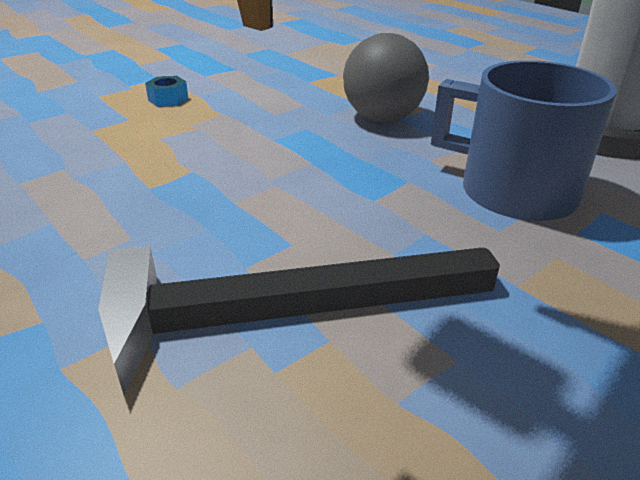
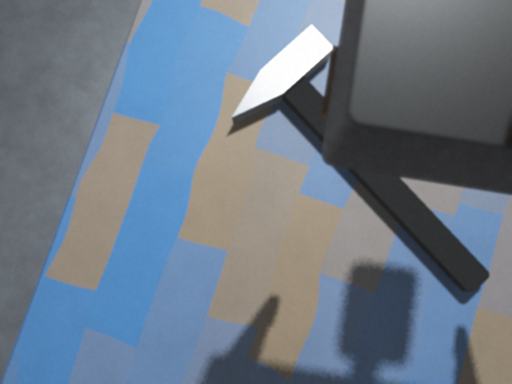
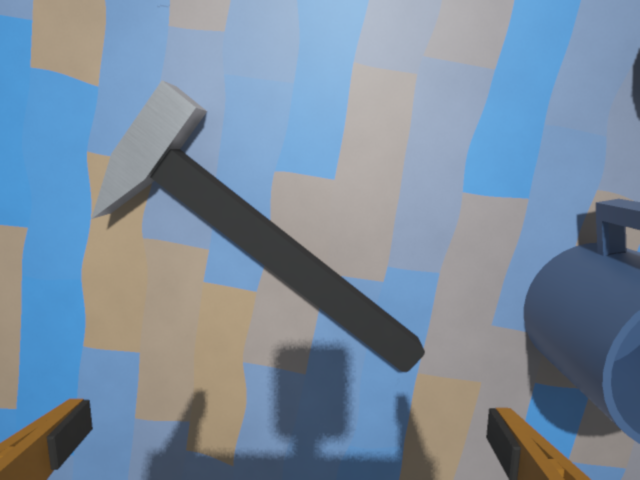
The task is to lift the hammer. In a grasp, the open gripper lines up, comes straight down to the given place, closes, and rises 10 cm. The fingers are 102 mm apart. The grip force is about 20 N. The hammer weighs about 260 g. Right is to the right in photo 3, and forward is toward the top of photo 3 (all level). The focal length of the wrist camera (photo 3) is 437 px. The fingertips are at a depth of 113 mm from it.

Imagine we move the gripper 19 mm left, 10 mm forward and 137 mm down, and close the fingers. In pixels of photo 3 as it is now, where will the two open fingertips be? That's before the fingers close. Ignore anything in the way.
(186, 253) and (367, 256)

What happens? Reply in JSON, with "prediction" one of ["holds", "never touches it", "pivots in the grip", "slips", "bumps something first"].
{"prediction": "pivots in the grip"}

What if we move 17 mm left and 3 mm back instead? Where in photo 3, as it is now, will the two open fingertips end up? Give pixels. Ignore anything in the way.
(29, 422) and (420, 430)

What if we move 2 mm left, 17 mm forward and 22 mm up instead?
(17, 402) and (523, 412)

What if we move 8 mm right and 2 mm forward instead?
(123, 406) and (520, 414)

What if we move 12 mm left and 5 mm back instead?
(47, 429) and (437, 437)
